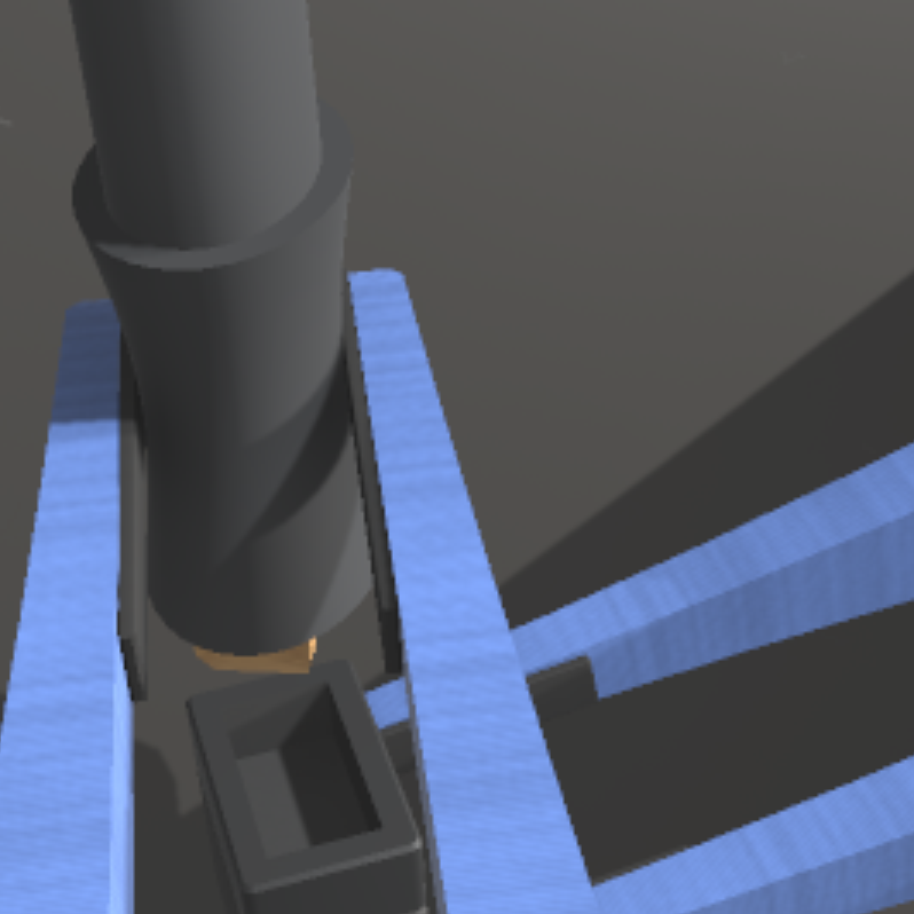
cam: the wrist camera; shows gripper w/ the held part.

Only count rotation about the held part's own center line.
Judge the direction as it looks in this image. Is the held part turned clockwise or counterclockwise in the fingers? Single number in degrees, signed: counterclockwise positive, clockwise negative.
-13

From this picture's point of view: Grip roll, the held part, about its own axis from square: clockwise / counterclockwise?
clockwise

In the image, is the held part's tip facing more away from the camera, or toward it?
away
